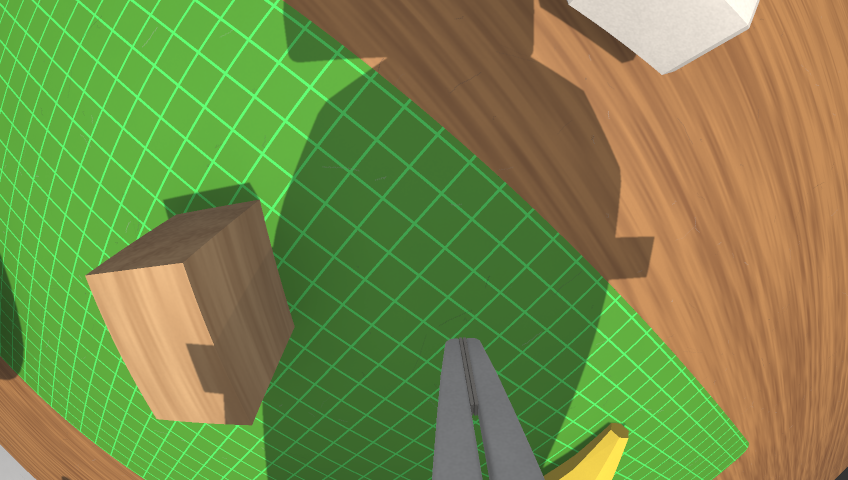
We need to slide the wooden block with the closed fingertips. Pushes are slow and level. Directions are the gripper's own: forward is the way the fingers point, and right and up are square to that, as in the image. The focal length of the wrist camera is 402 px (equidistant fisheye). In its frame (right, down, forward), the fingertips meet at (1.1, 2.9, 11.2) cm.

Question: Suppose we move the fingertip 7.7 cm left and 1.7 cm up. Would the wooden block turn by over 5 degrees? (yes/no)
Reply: yes

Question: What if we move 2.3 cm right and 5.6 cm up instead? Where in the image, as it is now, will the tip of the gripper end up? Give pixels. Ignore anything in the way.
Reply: (559, 145)

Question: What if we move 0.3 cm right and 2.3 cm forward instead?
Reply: (463, 302)

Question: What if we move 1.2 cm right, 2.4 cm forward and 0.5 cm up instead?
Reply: (491, 286)

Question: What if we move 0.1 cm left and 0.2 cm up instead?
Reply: (457, 338)

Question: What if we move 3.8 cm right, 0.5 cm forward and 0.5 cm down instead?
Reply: (578, 337)

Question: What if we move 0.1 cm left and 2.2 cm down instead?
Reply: (457, 398)

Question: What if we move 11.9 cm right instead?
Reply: (762, 308)
